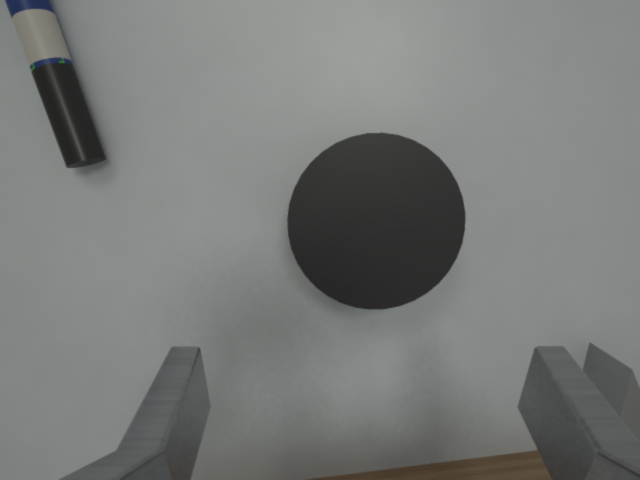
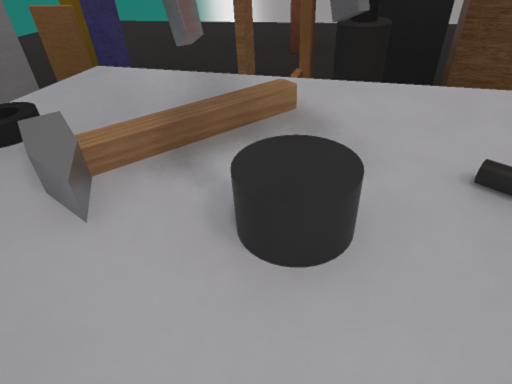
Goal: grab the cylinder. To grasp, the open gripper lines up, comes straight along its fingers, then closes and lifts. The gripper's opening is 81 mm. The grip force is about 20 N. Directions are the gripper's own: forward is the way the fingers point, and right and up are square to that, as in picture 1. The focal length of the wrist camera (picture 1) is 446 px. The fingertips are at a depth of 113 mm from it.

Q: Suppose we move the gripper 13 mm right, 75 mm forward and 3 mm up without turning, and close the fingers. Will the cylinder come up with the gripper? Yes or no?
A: Yes

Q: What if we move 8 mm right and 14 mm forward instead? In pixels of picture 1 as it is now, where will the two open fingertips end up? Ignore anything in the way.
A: [246, 341] and [534, 340]

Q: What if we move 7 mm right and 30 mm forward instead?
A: [250, 307] and [509, 306]
